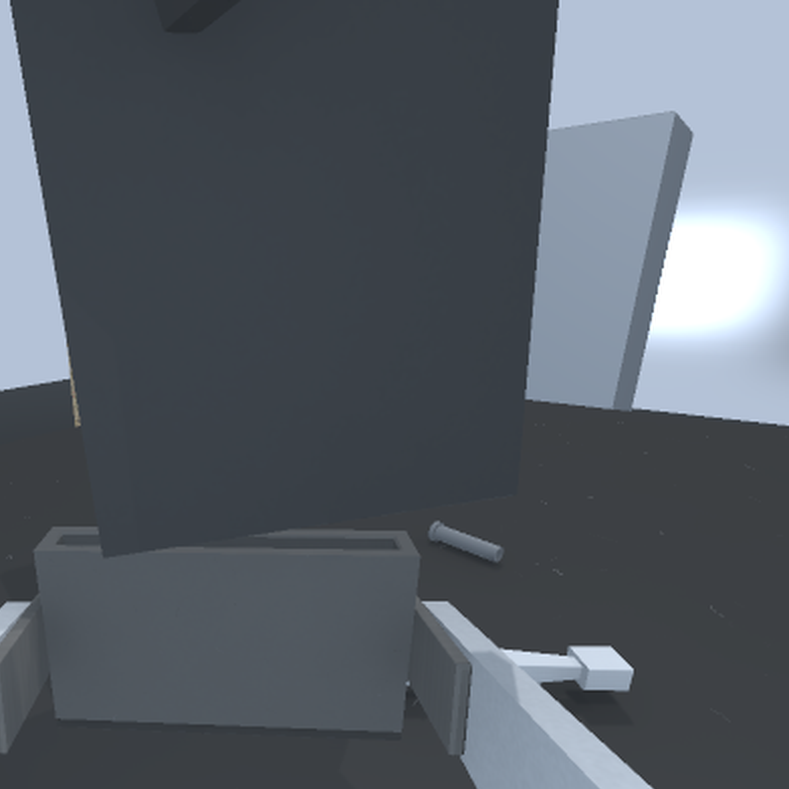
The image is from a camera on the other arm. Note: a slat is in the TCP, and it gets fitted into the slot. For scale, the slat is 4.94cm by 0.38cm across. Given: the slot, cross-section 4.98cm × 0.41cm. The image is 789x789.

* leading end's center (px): [313, 520]
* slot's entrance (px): [223, 540]
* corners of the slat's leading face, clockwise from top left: [103, 545], [497, 486], [517, 495], [103, 559]
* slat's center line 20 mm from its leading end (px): [307, 347]
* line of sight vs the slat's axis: 66.8 degrees
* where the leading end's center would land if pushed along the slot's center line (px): [311, 589]
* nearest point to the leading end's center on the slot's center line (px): [222, 480]
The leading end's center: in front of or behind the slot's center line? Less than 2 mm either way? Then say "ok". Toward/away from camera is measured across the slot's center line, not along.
in front
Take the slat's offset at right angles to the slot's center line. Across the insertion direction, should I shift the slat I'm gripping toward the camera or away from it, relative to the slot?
I should shift it away from the camera.
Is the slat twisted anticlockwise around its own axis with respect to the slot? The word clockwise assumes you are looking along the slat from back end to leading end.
yes
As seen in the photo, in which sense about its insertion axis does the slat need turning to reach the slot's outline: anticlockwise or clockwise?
clockwise
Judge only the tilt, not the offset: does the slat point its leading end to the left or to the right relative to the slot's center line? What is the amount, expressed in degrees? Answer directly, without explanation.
4.0 degrees right
